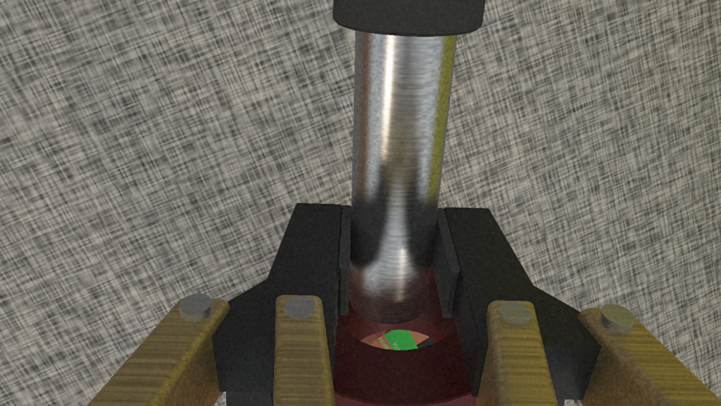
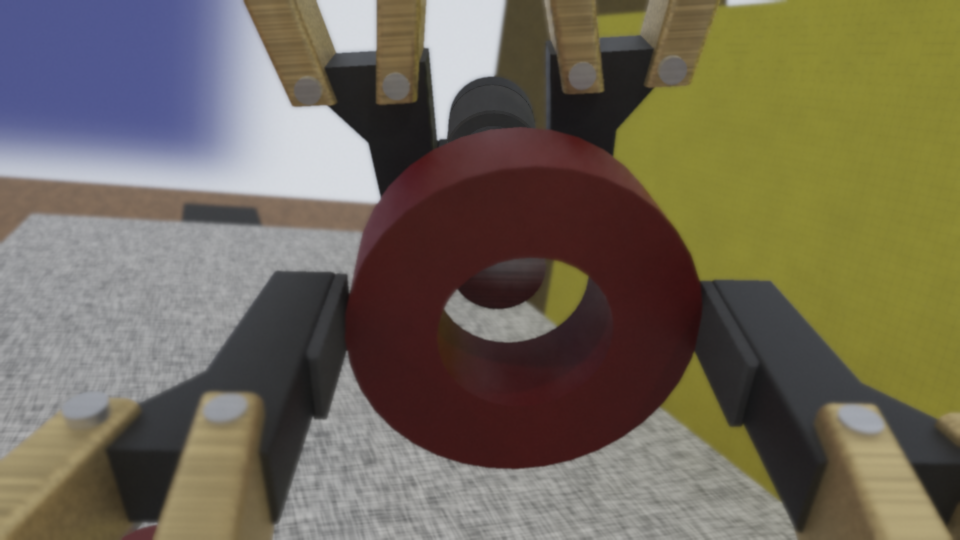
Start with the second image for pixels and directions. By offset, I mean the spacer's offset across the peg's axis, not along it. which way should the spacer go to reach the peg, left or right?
left

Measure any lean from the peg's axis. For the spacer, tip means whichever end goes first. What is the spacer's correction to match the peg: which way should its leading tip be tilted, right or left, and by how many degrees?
Right, 4 degrees

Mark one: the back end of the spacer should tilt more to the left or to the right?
left

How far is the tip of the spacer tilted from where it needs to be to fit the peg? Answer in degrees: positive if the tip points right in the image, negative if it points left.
-4°
